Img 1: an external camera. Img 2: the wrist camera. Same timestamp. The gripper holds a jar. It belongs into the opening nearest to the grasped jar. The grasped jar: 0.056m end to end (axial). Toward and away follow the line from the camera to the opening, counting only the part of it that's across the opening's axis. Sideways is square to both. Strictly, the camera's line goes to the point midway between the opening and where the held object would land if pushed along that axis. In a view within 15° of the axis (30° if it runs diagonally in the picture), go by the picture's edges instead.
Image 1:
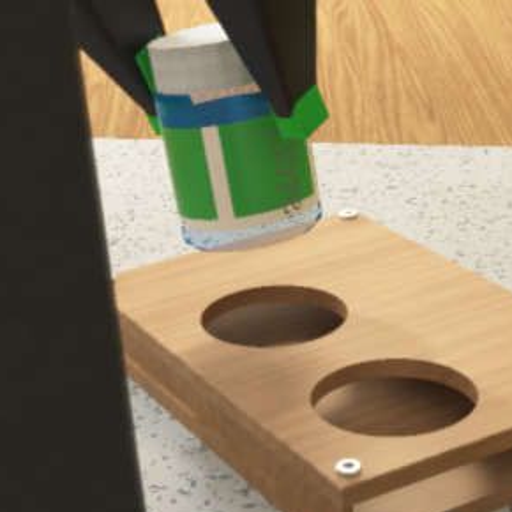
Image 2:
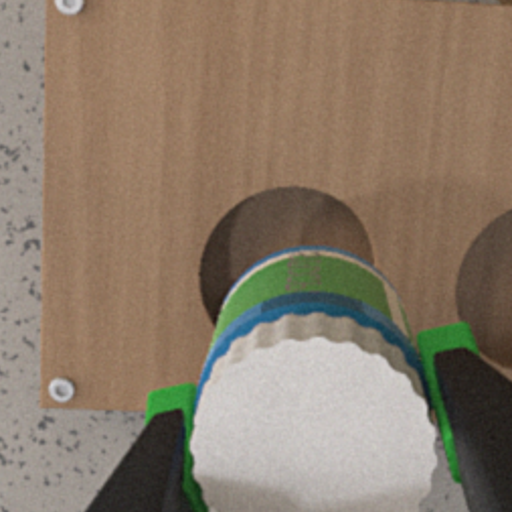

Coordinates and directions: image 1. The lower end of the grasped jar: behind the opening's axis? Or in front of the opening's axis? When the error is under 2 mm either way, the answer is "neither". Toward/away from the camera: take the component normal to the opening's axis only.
In front
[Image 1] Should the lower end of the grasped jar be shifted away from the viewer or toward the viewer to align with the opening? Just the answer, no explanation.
Away
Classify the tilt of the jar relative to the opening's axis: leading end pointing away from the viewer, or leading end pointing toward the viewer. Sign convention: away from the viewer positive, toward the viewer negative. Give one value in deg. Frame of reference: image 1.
-6
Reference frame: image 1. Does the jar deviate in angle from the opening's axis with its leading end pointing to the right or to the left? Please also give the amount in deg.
6 deg right
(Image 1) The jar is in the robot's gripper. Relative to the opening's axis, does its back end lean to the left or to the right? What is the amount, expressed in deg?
6 deg left
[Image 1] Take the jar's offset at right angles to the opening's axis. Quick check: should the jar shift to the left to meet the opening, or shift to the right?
It should shift to the right.
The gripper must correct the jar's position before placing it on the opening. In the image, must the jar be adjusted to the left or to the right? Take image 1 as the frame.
To the right
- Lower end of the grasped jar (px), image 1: [253, 231]
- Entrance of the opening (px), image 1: [274, 314]
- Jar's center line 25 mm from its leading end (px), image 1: [237, 144]
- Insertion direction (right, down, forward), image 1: [0.06, 0.87, 0.49]
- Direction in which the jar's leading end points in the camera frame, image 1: [0.18, 0.90, 0.39]
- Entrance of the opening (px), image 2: [289, 277]
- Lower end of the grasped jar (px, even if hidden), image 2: [312, 335]
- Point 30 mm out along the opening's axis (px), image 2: [307, 310]
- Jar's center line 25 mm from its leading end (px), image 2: [312, 379]
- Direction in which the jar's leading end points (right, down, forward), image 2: [0.09, -0.27, 0.96]
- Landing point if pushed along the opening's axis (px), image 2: [295, 301]
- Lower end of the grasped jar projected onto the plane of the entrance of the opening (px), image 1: [259, 322]
